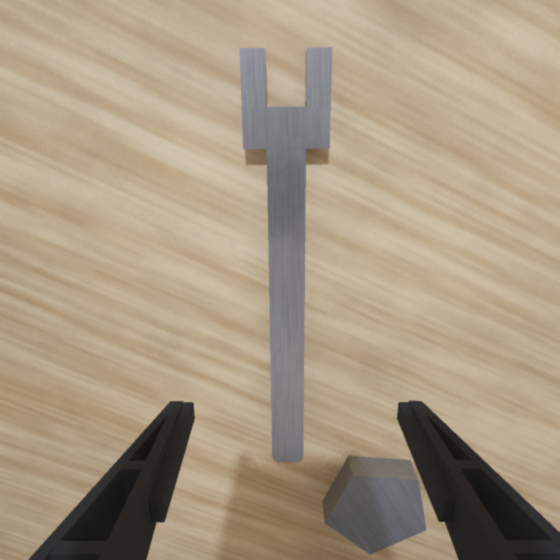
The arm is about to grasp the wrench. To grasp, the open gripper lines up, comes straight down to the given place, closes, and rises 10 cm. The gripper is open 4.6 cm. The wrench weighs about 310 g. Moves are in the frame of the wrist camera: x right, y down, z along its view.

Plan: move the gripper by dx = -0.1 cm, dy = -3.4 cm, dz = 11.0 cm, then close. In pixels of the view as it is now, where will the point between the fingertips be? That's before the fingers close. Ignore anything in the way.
(284, 270)

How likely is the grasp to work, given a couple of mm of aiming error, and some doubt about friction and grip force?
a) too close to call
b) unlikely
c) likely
a

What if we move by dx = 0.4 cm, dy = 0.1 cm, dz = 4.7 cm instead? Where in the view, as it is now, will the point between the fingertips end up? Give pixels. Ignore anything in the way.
(303, 370)

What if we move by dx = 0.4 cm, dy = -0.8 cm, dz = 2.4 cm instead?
(306, 357)

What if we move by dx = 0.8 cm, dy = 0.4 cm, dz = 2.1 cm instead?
(320, 403)
